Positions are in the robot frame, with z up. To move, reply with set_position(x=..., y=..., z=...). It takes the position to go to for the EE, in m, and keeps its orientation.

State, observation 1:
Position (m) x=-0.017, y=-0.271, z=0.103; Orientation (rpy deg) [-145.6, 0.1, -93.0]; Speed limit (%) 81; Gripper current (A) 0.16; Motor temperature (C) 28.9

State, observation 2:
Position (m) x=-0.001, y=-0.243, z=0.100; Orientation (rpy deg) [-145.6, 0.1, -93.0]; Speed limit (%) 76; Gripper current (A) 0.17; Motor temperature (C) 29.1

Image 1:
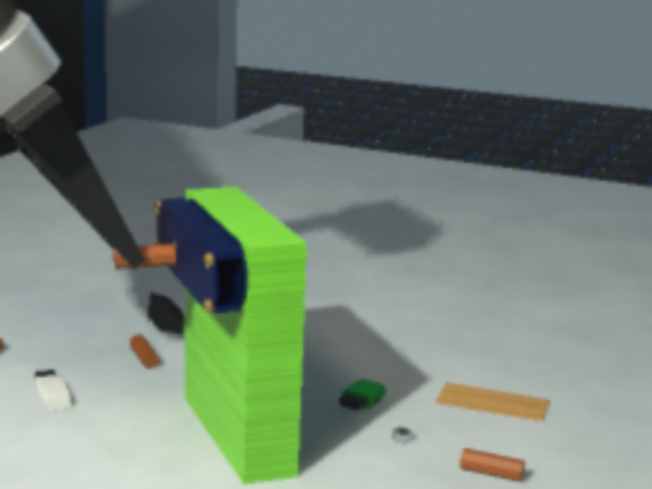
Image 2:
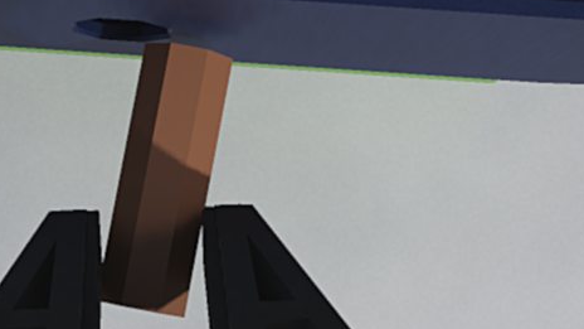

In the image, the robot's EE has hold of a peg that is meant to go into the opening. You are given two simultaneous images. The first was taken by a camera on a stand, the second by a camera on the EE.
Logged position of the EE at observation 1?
x=-0.017, y=-0.271, z=0.103
